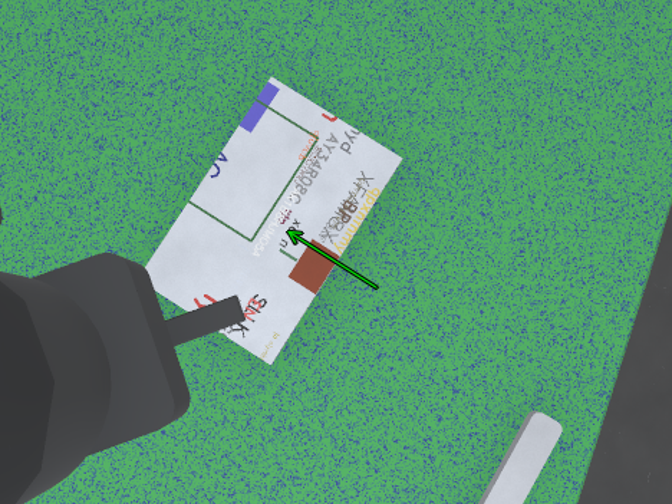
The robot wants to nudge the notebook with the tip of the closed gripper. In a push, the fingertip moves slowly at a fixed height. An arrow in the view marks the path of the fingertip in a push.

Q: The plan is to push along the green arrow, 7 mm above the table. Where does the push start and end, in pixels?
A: From (376, 287) to (288, 231)

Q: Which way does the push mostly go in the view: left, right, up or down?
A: left

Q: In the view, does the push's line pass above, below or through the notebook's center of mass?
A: Through it

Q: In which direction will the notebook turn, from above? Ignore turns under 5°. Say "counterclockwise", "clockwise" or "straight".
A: straight
